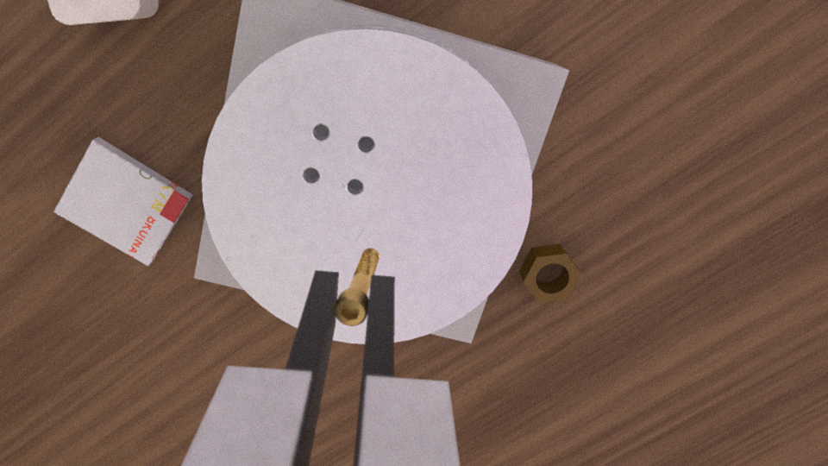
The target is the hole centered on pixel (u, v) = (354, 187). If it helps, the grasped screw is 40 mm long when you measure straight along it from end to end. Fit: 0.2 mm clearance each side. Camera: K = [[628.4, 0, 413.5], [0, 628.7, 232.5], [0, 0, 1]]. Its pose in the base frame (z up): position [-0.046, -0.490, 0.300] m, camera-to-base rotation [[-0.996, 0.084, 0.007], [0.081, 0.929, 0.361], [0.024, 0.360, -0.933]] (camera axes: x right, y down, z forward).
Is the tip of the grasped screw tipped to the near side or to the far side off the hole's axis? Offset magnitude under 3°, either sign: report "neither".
neither
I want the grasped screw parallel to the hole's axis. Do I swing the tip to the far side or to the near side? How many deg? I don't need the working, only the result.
Far side, 1°
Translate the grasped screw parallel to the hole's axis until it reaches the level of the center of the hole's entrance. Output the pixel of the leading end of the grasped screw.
(375, 208)
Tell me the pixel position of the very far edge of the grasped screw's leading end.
(369, 263)
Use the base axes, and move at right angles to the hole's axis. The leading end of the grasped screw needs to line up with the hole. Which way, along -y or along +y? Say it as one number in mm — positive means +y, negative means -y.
-9.8
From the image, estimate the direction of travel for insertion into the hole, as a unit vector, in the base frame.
[0.00, 0.00, -1.00]
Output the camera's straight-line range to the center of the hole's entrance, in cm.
25.4 cm
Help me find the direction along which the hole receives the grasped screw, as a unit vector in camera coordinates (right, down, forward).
[-0.02, -0.36, 0.93]
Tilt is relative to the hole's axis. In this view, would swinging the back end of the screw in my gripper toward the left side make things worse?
Yes
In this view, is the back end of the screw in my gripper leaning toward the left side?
Yes
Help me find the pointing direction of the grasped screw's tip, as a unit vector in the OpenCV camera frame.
[0.08, -0.36, 0.93]
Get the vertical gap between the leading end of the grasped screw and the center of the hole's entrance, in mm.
48.2 mm
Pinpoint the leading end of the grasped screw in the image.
(371, 255)
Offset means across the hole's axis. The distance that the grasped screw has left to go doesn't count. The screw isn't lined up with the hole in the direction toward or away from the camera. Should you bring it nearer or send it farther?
Nearer
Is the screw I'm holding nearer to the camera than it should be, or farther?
It's farther than it should be.
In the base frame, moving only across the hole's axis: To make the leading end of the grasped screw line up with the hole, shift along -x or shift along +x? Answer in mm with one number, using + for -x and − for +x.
-7.4
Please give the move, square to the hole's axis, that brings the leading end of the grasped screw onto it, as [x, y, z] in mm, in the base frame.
[7.4, -9.8, 0.0]
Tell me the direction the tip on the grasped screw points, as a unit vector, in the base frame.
[-0.10, 0.01, -0.99]
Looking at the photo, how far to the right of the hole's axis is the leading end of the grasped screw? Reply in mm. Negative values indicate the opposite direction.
9.6
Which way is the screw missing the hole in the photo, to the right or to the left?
It's missing it to the right.
